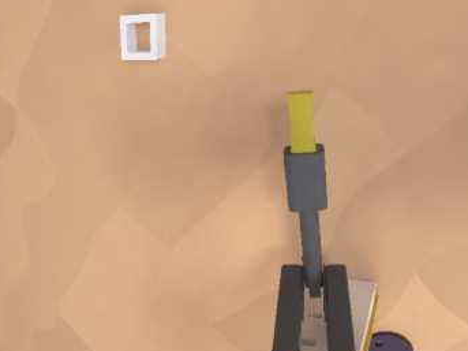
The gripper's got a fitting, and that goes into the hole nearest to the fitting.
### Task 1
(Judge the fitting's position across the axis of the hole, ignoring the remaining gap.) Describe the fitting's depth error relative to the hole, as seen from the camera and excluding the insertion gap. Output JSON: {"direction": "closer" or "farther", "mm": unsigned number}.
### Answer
{"direction": "farther", "mm": 3.1}

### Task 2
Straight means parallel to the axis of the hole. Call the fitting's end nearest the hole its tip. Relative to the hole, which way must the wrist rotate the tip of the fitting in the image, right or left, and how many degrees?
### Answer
Left, 2 degrees
